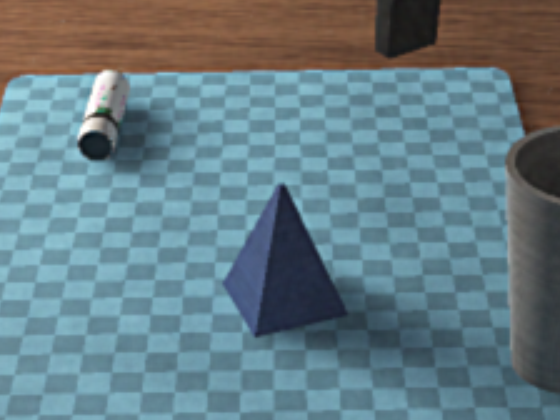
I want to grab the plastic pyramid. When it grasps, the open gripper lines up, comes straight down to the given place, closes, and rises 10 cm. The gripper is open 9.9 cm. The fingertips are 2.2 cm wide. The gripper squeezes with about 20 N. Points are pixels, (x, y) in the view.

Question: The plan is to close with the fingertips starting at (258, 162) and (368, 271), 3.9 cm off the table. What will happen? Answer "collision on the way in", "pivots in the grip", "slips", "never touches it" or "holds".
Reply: holds
